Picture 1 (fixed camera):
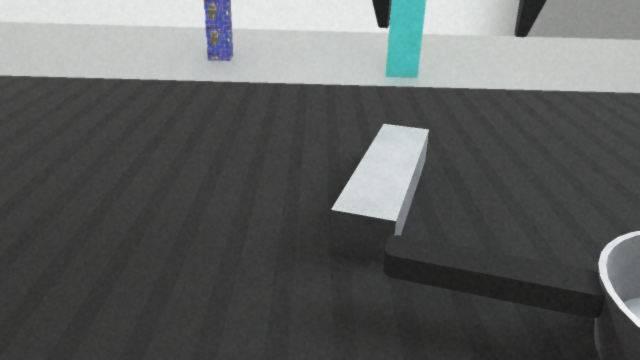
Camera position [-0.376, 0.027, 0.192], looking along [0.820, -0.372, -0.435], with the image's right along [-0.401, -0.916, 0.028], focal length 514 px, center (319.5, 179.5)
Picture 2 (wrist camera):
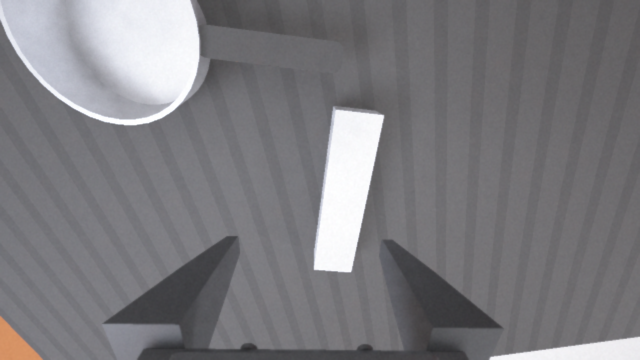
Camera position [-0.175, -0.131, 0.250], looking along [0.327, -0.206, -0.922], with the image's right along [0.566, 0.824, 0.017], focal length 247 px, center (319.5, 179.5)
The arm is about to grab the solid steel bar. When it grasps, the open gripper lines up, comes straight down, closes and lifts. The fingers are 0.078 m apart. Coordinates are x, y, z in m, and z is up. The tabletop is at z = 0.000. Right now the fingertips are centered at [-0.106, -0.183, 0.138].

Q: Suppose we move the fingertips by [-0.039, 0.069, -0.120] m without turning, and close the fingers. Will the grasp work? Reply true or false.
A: false

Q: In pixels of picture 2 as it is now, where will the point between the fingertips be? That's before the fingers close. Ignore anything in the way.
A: [350, 94]

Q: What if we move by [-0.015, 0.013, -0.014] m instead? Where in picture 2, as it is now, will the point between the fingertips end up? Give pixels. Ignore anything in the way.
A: [314, 202]

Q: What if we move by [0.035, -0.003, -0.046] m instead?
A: [334, 240]

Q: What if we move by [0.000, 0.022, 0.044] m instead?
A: [356, 292]

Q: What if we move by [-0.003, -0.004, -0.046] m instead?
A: [304, 205]
